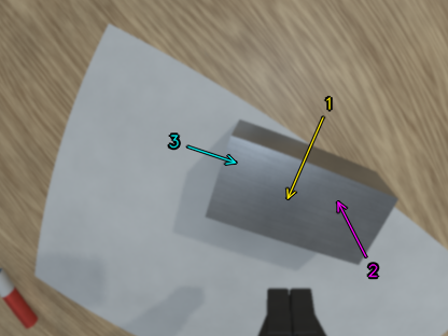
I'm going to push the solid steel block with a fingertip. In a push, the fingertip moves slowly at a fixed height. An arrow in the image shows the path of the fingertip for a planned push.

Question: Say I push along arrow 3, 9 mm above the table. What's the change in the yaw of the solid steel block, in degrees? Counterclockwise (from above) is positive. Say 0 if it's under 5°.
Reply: 0
